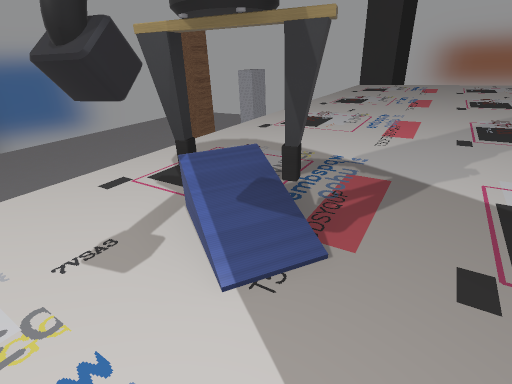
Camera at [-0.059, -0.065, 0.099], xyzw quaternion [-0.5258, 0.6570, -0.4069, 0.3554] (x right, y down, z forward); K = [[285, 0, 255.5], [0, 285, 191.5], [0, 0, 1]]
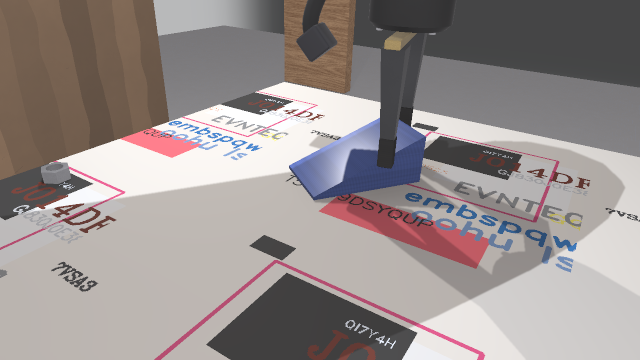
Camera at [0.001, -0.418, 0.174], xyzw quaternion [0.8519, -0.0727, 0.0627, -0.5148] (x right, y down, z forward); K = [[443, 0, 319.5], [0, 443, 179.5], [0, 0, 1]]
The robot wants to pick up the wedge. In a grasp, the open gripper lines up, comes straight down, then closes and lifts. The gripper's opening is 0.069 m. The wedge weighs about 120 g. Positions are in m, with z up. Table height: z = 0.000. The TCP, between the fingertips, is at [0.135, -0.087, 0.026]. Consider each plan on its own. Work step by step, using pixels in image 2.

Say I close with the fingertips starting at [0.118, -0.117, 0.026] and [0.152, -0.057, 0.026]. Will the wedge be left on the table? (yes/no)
Open fingertips: [386, 162] and [402, 132]
Their height above the table: 0.026 m
Way in: clear.
The fingers overlap it by 0.016 m from their tips.
They meet a corner or a slope.
That's too steep for friction to hold.
Answer: yes

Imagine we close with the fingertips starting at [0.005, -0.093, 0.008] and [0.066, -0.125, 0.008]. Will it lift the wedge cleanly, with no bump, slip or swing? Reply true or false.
Open fingertips: [242, 176] and [324, 190]
Their height above the table: 0.008 m
Way in: a finger hits the wedge at [330, 188].
Answer: false
